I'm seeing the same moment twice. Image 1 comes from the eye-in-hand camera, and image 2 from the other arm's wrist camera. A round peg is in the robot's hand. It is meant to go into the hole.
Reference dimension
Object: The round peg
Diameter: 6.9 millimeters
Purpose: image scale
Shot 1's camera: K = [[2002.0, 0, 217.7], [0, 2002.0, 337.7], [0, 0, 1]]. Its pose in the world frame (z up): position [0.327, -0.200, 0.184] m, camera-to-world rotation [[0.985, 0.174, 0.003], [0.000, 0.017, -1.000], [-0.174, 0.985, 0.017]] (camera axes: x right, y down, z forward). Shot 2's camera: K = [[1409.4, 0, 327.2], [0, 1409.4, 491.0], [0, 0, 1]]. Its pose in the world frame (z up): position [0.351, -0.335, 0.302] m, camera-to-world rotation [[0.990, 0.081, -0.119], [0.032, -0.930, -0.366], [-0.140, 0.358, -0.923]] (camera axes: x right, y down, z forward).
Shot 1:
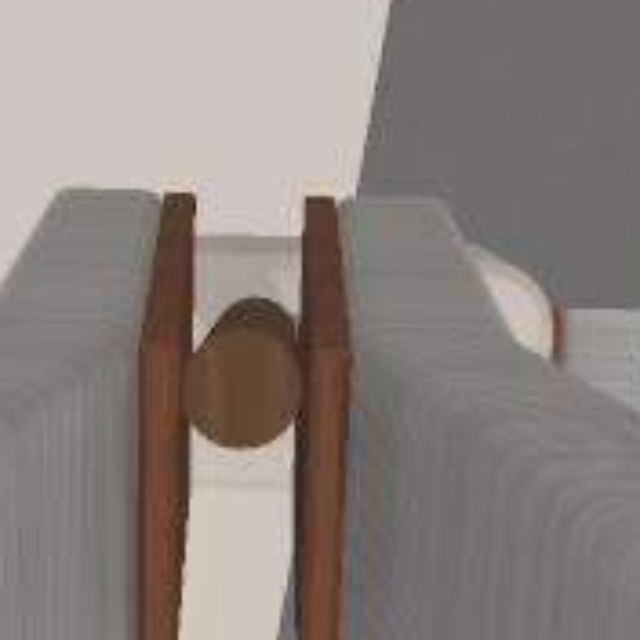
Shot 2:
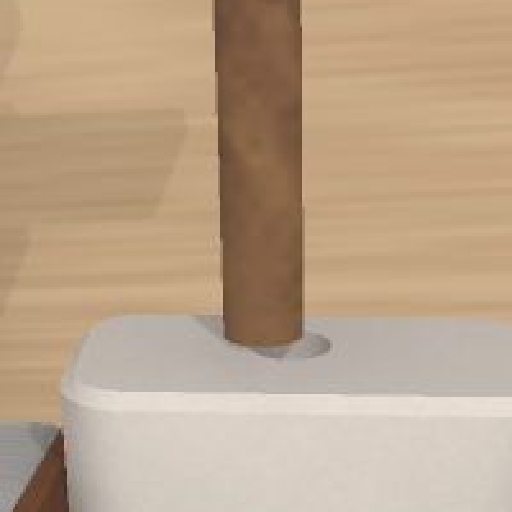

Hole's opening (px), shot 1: (283, 354)
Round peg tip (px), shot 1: (255, 338)
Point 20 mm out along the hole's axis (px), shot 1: (287, 386)
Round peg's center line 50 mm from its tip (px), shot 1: (242, 385)
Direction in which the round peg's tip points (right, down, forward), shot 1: [0.03, -0.06, 1.00]
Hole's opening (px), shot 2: (290, 344)
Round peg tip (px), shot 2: (263, 334)
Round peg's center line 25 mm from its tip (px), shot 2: (257, 30)
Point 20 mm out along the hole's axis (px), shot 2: (292, 106)
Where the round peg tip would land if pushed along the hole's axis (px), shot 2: (263, 338)
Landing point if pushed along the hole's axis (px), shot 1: (255, 337)
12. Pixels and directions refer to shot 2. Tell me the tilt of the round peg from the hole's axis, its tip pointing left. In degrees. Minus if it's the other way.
-1
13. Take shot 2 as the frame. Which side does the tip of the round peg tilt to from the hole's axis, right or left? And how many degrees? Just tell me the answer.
Right, 1 degree
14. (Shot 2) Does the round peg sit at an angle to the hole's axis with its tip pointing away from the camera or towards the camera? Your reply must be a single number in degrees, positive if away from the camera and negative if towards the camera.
-3
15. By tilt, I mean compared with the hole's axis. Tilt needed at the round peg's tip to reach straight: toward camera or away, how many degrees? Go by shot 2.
Away, 3°
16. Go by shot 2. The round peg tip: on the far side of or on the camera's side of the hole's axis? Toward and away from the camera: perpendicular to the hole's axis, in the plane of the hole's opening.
Far side
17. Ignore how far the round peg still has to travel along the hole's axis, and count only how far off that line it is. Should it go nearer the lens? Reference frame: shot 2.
Yes
